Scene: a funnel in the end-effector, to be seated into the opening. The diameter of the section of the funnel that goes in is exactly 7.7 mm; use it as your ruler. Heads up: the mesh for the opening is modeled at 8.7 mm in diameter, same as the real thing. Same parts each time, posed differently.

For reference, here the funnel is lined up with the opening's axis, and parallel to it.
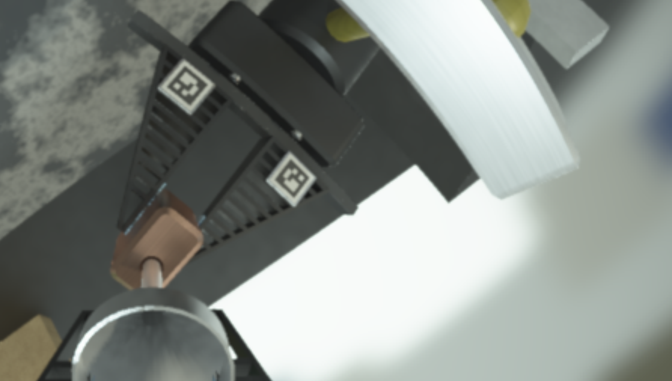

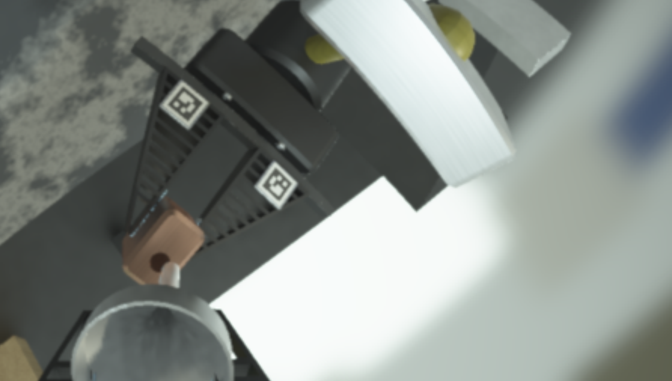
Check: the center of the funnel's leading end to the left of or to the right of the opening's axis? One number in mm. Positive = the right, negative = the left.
+3.0
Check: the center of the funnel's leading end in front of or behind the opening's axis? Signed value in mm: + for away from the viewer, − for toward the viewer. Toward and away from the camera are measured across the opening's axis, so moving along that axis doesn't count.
-3.0
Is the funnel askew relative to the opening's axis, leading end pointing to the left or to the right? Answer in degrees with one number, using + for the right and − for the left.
+10

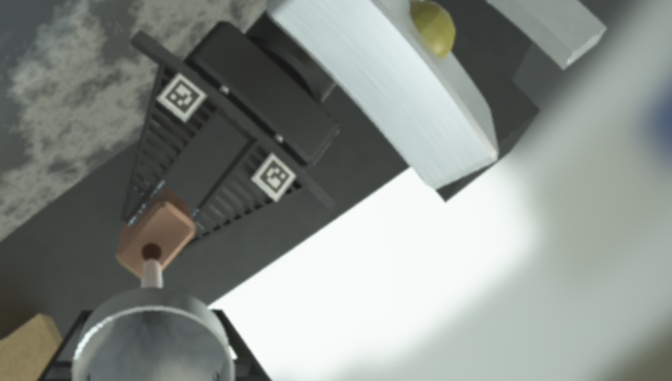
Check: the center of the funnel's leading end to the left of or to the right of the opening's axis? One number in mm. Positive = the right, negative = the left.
0.0
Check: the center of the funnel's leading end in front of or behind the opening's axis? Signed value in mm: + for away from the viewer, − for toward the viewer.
-3.7
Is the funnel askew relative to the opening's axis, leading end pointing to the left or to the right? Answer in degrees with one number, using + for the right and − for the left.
0

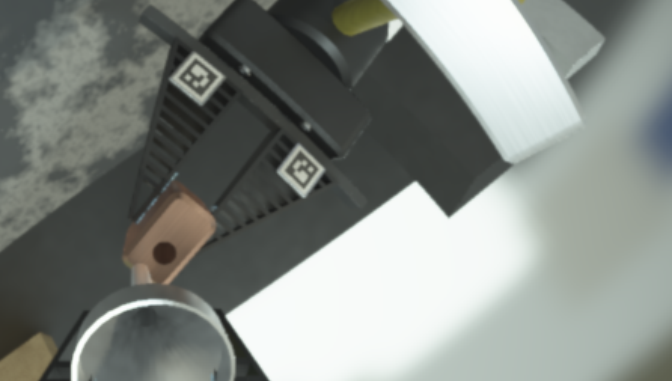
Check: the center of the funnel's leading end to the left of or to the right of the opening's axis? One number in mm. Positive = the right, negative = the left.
-8.8
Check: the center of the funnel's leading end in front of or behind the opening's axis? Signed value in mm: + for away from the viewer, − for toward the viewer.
+6.5
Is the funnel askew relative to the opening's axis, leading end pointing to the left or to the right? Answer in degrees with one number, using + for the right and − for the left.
-4

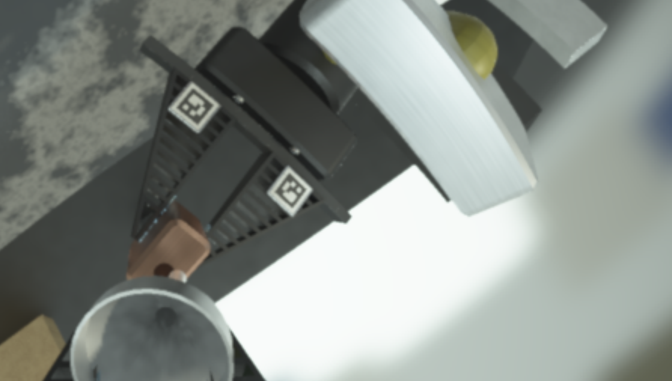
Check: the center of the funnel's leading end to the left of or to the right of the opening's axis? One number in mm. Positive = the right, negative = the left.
+4.8
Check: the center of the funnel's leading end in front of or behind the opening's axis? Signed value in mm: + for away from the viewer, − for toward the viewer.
-4.0
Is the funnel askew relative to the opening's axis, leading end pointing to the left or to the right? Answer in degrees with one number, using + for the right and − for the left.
+7

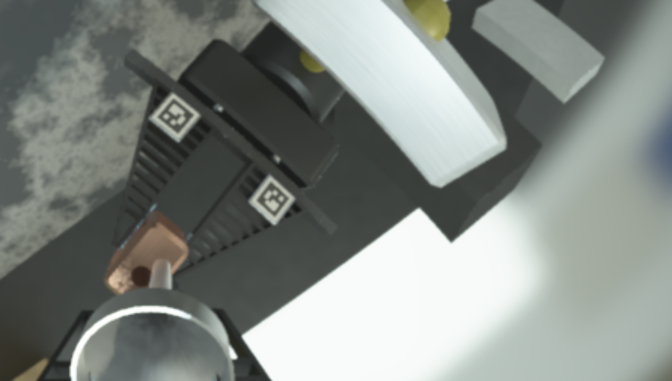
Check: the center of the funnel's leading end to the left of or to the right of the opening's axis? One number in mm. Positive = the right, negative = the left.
+7.8
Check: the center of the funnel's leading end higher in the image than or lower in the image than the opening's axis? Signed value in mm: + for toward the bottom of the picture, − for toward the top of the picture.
-7.8
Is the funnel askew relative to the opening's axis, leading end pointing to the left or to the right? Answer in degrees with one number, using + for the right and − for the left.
+2
